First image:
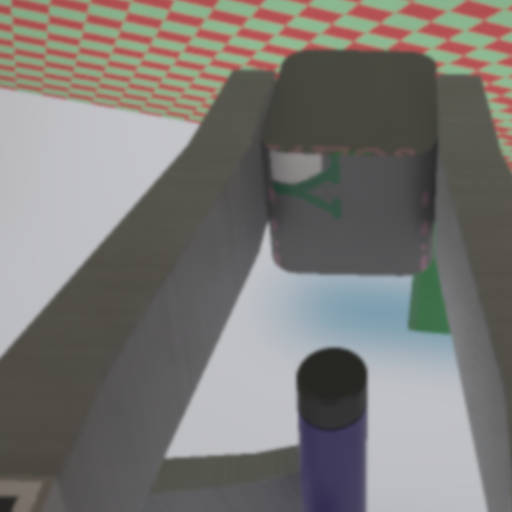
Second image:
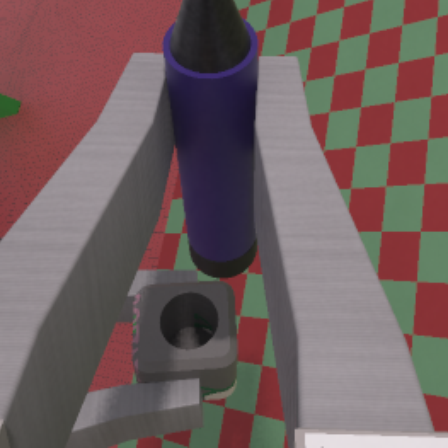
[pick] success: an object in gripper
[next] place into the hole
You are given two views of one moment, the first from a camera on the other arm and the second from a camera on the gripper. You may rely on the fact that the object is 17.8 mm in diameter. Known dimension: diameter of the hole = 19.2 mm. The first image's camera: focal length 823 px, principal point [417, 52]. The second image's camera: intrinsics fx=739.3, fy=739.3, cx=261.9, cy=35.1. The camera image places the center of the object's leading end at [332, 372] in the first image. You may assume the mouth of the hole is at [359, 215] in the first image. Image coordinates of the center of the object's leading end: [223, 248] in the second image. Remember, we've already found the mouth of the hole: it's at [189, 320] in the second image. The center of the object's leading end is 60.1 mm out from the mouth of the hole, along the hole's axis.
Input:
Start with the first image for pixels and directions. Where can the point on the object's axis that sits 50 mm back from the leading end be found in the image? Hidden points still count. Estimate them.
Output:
[334, 499]
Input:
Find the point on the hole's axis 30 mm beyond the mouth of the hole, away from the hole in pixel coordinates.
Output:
[361, 322]
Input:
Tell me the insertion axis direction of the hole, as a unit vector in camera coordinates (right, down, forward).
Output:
[0.02, -0.86, -0.50]
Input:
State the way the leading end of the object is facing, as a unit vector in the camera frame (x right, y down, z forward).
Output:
[0.04, -0.88, -0.47]
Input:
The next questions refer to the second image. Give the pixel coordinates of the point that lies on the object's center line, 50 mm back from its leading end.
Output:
[216, 133]
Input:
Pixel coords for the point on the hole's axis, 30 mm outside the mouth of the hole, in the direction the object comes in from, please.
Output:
[186, 275]
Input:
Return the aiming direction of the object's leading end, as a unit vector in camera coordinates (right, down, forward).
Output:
[-0.01, 0.70, 0.72]
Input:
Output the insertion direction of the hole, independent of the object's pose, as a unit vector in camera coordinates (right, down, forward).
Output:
[-0.04, 0.71, 0.70]
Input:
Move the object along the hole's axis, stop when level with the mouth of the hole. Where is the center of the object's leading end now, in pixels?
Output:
[223, 344]
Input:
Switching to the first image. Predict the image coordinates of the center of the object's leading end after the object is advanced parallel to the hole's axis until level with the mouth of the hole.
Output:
[322, 180]
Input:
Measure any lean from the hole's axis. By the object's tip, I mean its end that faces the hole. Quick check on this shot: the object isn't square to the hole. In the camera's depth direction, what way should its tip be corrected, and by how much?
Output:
Toward the camera, 2°
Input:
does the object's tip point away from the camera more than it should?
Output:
yes
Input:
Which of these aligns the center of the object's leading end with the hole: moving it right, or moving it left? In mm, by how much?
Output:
Right, 7 mm
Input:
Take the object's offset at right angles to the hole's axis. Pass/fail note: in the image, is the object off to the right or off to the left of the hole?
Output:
Off to the left
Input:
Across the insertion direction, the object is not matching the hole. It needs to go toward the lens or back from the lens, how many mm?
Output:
Toward the lens, 12 mm.
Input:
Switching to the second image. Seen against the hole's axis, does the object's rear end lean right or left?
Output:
Left
